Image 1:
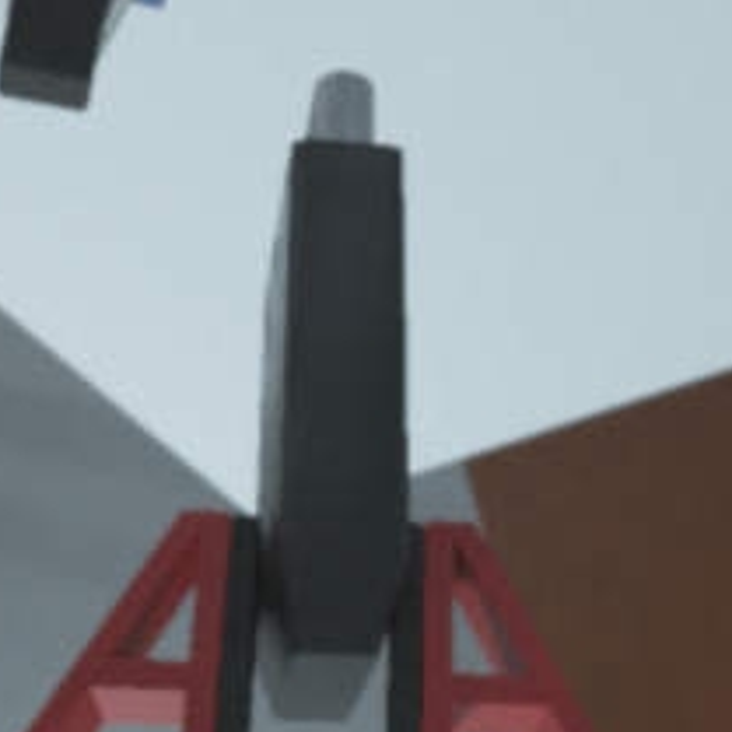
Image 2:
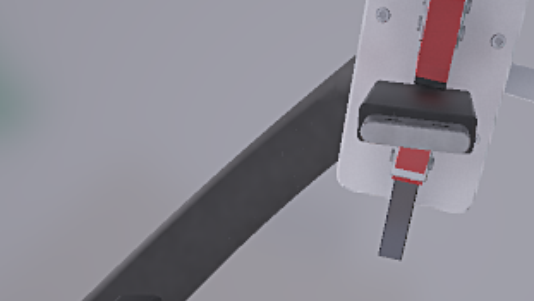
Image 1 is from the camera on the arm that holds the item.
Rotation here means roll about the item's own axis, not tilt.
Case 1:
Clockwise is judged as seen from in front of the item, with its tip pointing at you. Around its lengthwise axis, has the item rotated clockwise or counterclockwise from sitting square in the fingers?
counterclockwise
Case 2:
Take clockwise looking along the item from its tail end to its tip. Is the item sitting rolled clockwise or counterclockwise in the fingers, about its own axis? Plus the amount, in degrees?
6° clockwise
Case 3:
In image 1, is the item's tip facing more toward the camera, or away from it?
away
